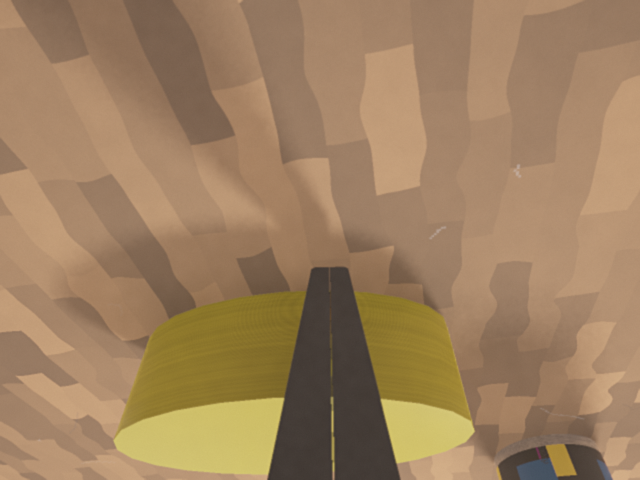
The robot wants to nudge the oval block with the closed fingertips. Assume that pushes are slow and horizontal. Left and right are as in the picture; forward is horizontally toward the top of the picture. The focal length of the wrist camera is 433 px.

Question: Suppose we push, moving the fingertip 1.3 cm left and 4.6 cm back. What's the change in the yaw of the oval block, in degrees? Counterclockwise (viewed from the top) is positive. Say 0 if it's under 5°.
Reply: 0

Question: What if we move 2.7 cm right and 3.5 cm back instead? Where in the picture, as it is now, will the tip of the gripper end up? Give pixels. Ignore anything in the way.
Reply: (407, 343)
